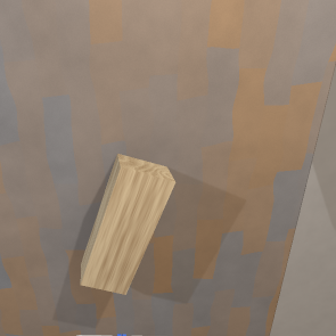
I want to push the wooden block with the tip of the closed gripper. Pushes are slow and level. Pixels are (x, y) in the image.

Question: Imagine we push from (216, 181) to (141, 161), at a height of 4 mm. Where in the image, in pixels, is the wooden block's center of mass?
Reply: (121, 228)

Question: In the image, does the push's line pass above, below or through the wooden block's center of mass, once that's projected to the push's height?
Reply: Above it

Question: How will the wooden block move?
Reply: It slides, and turns counterclockwise by about 25° (seen from above).
